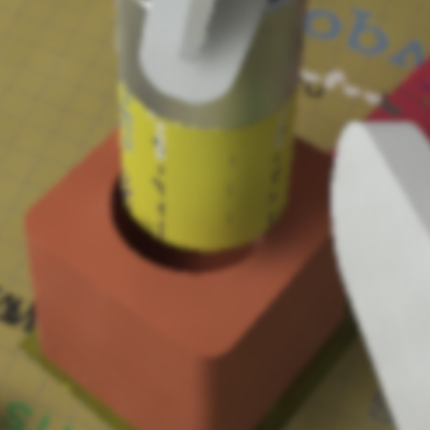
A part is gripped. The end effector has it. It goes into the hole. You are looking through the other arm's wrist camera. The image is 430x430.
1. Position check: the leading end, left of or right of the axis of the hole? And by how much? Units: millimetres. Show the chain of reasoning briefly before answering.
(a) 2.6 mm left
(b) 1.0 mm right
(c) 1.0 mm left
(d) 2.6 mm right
Leading end at (204, 183), hole at (190, 205)
Gap along the axis ≈ 8.1 mm
Pushed straight in, it lands at (203, 208)
Its miss has a component of 12.5 px right
Scale that way ≈ 4.86 px/mm
Offset = 12.5 / 4.86 = 2.6 mm
So: d

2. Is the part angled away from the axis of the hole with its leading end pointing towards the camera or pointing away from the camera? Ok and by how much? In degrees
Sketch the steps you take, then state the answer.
If it were straight, the part would be seen about 39° from end-on
It's seen about 39° from end-on
Its back end leans 39 - 39 = 0°
So: 0°

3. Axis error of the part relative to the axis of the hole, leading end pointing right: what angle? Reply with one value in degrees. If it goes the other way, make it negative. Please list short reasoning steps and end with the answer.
Leading end at (204, 183)
20 mm back along its center line: (206, 117)
If it were straight, that would be at (206, 117)
The difference has a component of 0.0 px right
At about 5.28 px/mm, that's 0.0 / 5.28 = 0.0 mm
Its back end leans asin(0.0 / 20) = 0° that way
So: 0
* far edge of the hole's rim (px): (193, 143)
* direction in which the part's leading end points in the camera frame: [0.09, 0.74, 0.67]
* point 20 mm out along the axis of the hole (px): (192, 142)
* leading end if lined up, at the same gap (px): (191, 180)
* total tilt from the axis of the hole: 0°
